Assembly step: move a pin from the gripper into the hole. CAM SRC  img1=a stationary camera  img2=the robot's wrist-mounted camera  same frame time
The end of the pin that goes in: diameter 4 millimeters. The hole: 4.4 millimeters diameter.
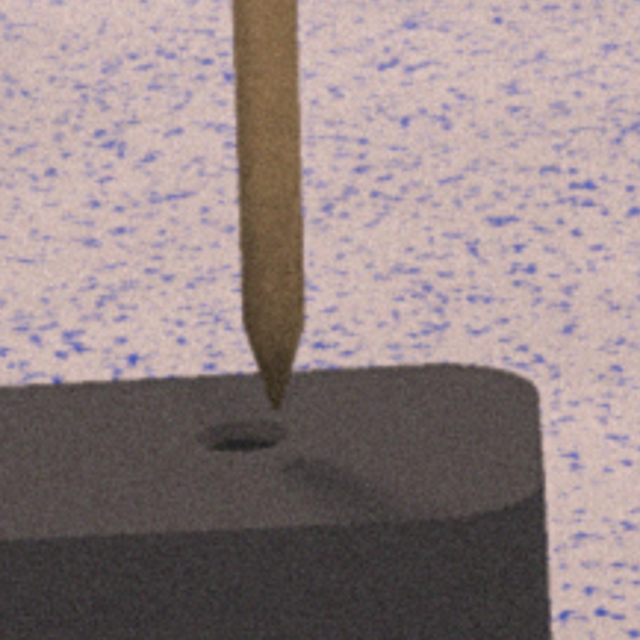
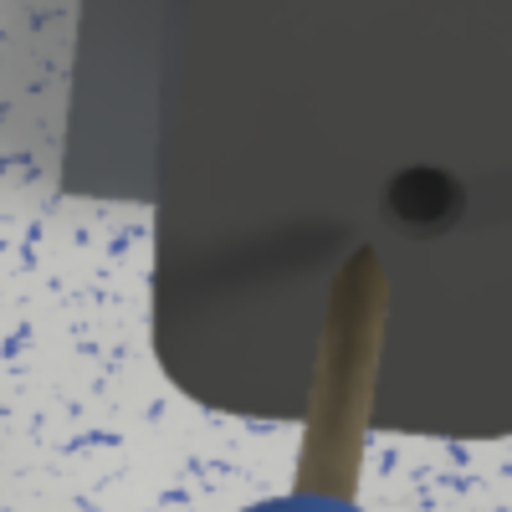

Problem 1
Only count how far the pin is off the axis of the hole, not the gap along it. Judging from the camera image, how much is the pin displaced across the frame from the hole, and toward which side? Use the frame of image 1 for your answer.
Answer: 2.2 mm toward the right
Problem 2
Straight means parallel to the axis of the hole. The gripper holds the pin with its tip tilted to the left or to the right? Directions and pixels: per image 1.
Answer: The tip is tilted to the left.
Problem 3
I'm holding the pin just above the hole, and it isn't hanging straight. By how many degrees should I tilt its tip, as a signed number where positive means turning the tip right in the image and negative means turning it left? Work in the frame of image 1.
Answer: 1.7°
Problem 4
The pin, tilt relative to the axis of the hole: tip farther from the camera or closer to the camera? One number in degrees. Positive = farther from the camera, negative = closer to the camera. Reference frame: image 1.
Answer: 6.8
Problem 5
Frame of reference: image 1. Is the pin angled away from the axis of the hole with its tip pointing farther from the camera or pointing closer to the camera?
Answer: Farther
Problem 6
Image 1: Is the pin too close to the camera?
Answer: Yes.
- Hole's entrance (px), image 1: [242, 436]
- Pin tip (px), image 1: [276, 409]
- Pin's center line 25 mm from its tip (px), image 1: [265, 36]
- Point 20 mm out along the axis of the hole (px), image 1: [222, 134]
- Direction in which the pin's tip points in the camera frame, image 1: [0.08, 0.90, 0.43]
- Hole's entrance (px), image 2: [421, 201]
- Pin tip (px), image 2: [367, 245]
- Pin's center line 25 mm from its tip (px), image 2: [333, 442]
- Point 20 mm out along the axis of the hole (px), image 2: [437, 345]
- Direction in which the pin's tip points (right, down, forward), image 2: [0.10, -0.48, 0.87]
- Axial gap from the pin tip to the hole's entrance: 2.9 mm
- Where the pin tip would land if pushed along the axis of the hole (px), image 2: [366, 226]
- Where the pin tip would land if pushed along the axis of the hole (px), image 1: [279, 452]
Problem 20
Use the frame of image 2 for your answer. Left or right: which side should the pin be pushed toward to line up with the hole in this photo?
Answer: right
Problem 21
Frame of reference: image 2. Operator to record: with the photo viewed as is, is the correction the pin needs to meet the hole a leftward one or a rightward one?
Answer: Rightward
